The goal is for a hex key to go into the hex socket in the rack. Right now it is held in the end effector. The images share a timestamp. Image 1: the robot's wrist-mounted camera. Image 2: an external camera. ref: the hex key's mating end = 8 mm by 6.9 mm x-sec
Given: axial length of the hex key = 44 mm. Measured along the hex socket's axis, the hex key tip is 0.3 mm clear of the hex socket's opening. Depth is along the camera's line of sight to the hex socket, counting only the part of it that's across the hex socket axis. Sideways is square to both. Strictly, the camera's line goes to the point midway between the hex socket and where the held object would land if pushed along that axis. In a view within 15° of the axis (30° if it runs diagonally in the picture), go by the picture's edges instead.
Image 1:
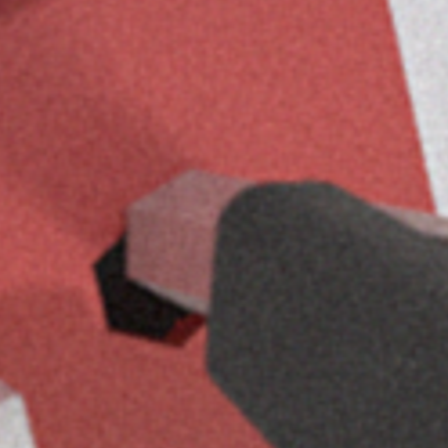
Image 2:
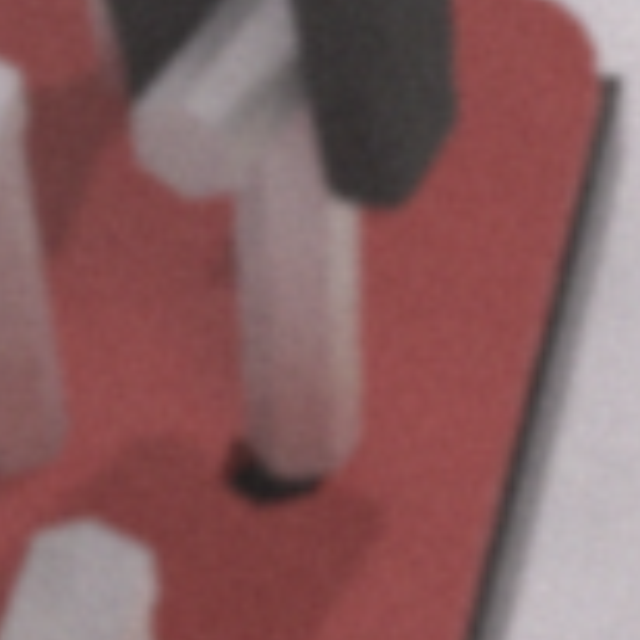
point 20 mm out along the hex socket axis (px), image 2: (250,270)
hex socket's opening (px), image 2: (272,466)
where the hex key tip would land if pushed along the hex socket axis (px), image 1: (184,237)

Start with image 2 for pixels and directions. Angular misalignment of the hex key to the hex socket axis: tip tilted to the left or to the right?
left
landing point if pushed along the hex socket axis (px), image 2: (303,447)
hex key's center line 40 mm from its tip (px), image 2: (289,21)

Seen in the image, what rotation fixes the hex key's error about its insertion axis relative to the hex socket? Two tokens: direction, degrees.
anticlockwise 14

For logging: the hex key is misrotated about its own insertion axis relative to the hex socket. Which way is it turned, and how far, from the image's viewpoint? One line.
clockwise 14 degrees
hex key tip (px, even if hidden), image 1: (186,238)

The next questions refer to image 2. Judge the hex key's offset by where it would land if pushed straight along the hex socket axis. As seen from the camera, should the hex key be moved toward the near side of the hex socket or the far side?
near

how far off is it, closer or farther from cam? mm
farther, 2 mm
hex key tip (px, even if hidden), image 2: (303,444)

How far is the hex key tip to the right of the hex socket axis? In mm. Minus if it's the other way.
2
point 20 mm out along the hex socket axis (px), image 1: (286,338)
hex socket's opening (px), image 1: (162,281)

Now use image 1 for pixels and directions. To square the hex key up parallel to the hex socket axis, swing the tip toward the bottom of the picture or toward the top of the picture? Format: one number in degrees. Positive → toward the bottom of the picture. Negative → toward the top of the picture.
-3
